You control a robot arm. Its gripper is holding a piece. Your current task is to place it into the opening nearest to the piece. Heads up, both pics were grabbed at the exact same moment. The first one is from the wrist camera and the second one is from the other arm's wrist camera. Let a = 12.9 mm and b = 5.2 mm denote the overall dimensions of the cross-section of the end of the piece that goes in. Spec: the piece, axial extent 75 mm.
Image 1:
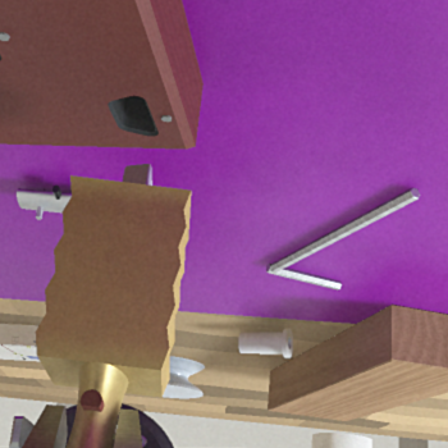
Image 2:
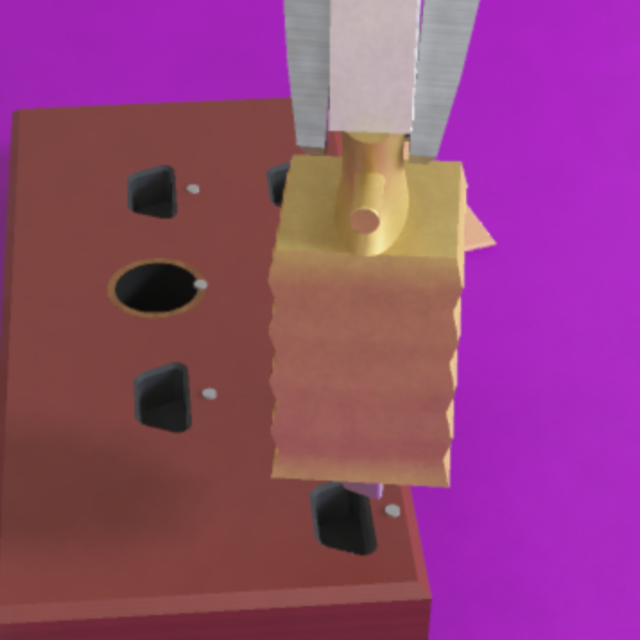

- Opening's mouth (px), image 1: [132, 116]
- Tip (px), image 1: [139, 177]
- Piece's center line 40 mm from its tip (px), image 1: [103, 382]
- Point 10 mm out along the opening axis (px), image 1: [125, 161]
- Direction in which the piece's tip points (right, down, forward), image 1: [0.10, -0.88, 0.46]
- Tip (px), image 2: [363, 467]
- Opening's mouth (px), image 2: [342, 514]
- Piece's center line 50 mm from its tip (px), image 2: [374, 119]
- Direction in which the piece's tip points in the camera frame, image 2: [0.01, 0.75, 0.66]
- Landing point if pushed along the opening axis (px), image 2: [361, 531]
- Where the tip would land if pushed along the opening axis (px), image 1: [147, 125]
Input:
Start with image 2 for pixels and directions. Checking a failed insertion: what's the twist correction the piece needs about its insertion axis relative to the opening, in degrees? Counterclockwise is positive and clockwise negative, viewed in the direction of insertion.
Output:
10°
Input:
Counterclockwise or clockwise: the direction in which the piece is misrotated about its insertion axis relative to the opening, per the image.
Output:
clockwise
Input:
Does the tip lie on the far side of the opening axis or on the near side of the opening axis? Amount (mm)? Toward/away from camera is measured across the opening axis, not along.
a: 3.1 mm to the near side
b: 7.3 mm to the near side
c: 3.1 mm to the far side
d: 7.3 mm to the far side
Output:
a
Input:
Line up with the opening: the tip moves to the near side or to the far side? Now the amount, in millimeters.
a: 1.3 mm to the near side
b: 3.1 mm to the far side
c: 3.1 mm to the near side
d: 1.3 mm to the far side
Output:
b
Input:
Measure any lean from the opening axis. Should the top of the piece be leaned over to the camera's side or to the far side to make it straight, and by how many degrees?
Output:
To the camera's side, 3 degrees.
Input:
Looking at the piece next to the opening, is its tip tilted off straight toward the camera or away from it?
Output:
Its tip is tilted off toward the camera.
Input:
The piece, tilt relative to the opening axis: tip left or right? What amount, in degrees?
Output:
Right, 1°
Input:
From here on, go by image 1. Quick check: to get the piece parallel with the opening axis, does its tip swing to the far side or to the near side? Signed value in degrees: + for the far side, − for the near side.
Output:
-3
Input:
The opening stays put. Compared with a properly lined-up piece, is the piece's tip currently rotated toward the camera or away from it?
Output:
The tip is rotated 3° away from the camera.
